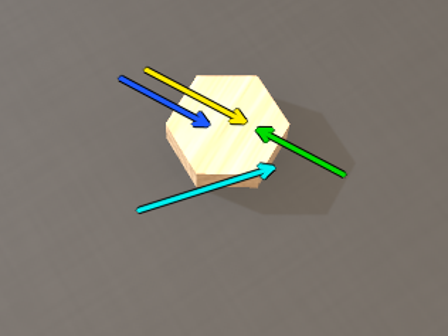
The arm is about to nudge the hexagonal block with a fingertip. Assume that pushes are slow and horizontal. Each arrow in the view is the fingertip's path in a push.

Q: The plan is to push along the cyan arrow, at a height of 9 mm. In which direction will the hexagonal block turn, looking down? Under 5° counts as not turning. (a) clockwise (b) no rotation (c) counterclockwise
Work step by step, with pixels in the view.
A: The push goes from (138, 210) to (272, 167).
In the view, it goes mostly right.
The center of mass is at (227, 131).
The push's line passes below the center of mass.
Pushing right, below the center of mass, turns it counterclockwise.
Answer: c
